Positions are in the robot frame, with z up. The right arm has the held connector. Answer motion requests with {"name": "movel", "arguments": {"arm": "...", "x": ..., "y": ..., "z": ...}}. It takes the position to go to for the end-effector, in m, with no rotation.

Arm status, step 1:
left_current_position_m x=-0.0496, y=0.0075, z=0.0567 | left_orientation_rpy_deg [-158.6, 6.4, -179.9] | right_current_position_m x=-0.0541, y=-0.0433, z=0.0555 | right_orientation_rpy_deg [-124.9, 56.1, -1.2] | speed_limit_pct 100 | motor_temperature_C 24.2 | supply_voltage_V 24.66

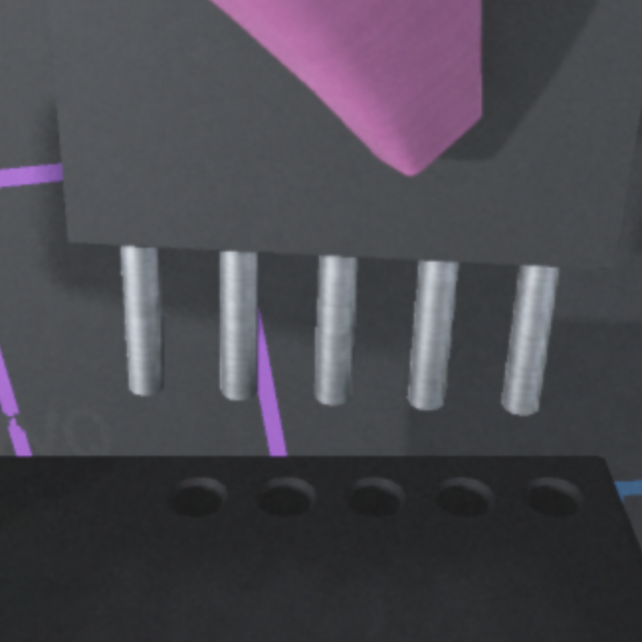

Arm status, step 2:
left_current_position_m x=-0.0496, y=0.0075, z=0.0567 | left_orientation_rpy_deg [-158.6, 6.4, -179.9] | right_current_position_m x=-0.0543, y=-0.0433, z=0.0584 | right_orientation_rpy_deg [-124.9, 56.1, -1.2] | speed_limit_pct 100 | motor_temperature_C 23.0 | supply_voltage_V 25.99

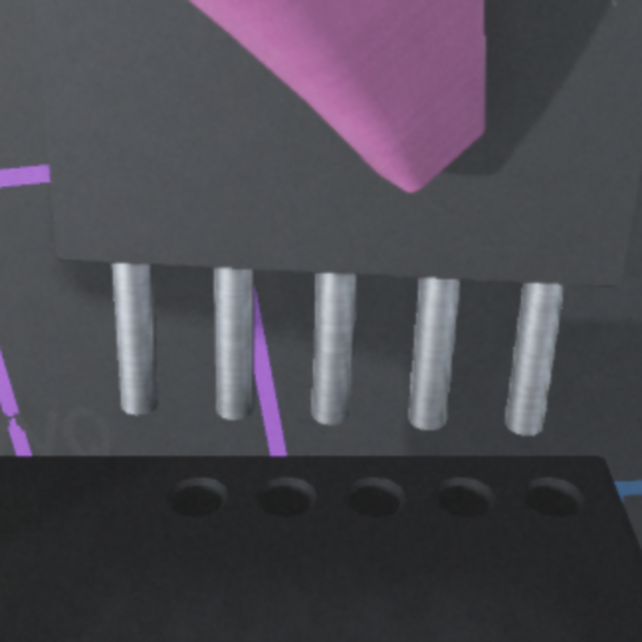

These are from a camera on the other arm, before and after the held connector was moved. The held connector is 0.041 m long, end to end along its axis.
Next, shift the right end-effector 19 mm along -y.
{"name": "movel", "arguments": {"arm": "right", "x": -0.0543, "y": -0.0623, "z": 0.0584}}
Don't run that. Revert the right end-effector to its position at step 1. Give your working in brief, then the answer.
Now at x=-0.0543, y=-0.0433, z=0.0584
Move by x=0.0002, y=0.0000, z=-0.0029
x: -0.0543 + 0.0002 = -0.0541
y: -0.0433 + 0.0000 = -0.0433
z: 0.0584 - 0.0029 = 0.0555
=> {"name": "movel", "arguments": {"arm": "right", "x": -0.0541, "y": -0.0433, "z": 0.0555}}
